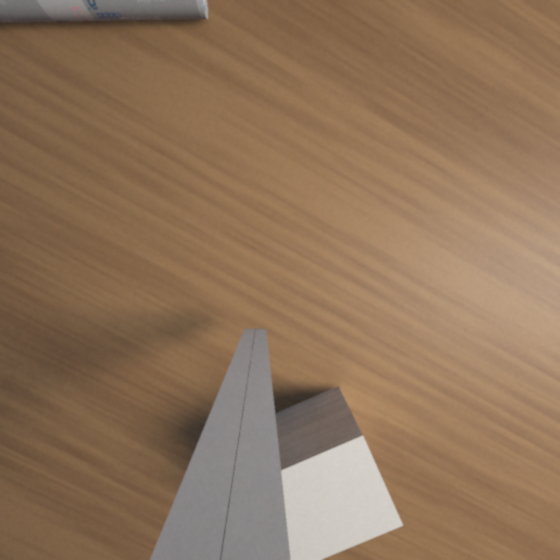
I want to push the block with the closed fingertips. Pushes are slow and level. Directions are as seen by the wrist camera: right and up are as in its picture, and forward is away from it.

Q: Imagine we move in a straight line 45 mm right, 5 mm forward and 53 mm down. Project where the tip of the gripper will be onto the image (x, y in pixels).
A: (346, 436)

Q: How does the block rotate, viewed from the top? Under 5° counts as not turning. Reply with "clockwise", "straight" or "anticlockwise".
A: clockwise

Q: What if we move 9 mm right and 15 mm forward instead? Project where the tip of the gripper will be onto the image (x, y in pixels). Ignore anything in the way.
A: (274, 326)
